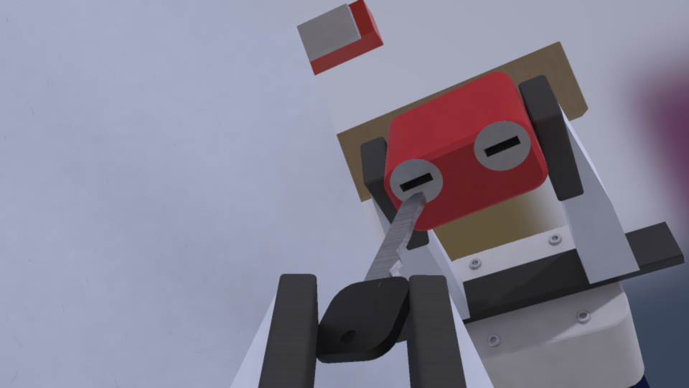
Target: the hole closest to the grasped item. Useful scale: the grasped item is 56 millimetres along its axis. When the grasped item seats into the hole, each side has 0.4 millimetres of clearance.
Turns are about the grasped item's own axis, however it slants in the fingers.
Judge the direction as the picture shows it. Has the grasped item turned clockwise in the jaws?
No

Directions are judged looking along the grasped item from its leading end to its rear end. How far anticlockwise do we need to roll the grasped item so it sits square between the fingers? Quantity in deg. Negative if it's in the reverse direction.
32

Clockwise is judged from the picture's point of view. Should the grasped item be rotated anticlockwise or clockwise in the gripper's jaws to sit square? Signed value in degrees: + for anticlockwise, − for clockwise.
-32

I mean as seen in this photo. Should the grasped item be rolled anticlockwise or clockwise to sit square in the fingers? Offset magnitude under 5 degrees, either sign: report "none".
Clockwise
